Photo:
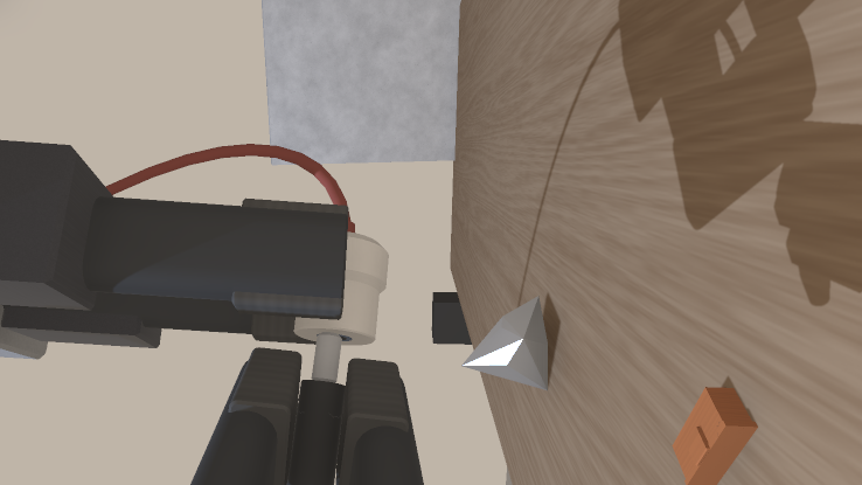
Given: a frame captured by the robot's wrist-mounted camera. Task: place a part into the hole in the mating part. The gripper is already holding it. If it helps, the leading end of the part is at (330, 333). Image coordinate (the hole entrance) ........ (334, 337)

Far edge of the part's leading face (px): (329, 335)
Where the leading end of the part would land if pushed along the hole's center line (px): (331, 325)
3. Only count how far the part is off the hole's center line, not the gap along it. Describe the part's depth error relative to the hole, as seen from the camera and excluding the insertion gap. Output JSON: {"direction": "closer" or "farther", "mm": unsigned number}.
{"direction": "closer", "mm": 13.7}
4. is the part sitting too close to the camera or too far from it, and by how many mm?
too close to the camera, 13.7 mm
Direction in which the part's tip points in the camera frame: [0.12, -0.96, 0.25]
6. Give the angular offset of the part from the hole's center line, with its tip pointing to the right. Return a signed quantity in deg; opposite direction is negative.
1
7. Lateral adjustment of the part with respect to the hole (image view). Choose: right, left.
Right
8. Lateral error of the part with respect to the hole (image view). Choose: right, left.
Left
